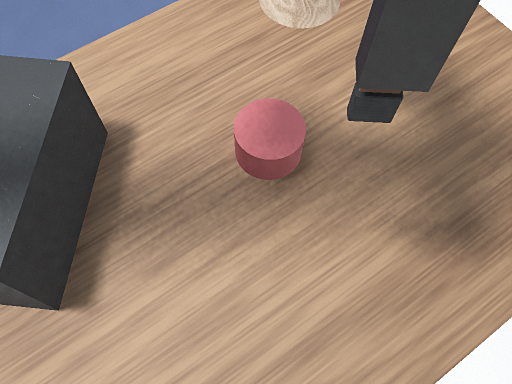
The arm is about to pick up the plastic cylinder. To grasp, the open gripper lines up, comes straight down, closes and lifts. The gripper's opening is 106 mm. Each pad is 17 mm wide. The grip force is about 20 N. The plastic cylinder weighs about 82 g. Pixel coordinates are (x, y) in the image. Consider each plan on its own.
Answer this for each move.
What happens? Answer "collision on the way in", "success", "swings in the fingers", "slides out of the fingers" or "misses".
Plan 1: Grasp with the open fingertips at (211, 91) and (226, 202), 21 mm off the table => misses
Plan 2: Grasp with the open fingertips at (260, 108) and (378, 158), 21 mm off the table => collision on the way in
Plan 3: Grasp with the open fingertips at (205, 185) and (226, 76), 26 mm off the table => misses
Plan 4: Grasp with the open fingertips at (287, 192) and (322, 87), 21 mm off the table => slides out of the fingers
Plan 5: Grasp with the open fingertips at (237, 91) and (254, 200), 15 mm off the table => success
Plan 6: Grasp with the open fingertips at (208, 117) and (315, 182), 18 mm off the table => success
